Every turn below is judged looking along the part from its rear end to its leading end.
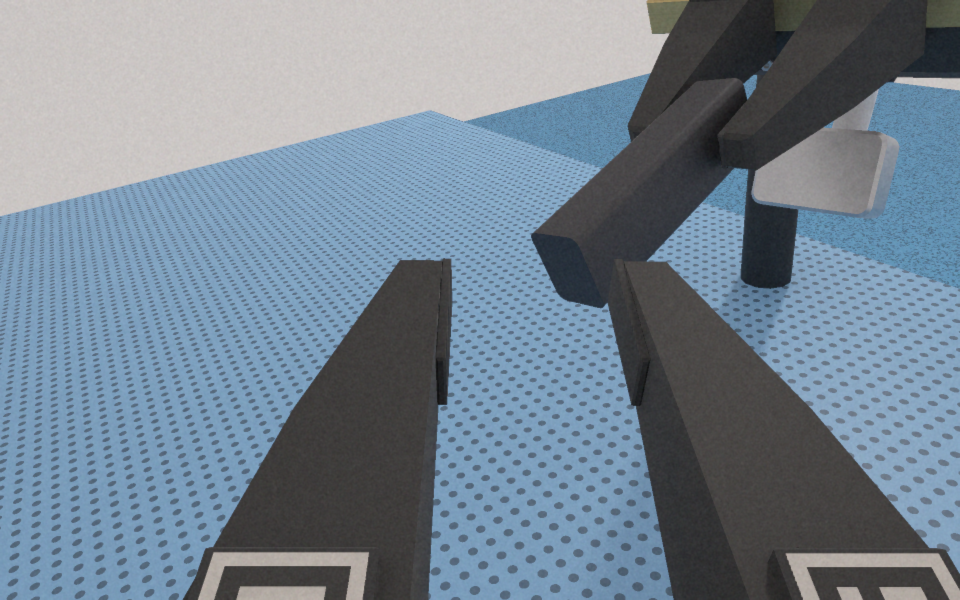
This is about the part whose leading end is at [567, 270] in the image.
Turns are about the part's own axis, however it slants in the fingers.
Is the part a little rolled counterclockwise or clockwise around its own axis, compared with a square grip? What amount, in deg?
9° clockwise
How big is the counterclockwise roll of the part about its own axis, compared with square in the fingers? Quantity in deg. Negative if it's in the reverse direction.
-9
